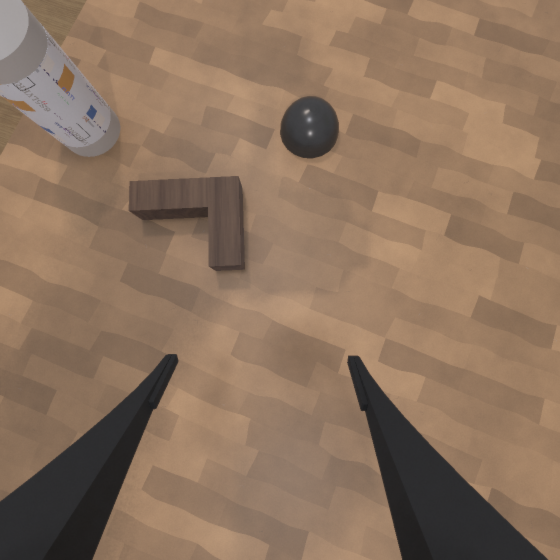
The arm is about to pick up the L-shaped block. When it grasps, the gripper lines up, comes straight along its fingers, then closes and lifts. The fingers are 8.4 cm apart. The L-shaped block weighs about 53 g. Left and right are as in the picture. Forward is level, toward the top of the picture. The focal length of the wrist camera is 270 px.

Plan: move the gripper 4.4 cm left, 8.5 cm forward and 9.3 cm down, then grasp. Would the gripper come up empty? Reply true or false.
false

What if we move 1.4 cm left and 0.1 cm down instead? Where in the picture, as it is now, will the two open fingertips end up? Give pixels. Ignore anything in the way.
(151, 356) and (318, 358)

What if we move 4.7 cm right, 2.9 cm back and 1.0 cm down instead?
(273, 411) and (435, 412)

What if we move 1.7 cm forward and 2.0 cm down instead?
(192, 321) and (338, 321)

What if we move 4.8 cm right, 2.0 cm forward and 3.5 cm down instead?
(276, 316) and (410, 317)

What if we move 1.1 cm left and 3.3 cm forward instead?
(159, 291) and (323, 292)

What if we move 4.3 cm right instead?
(265, 358) and (435, 359)

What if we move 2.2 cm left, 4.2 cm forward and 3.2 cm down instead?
(166, 281) and (299, 282)

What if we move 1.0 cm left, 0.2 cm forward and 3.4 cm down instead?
(183, 345) and (318, 346)
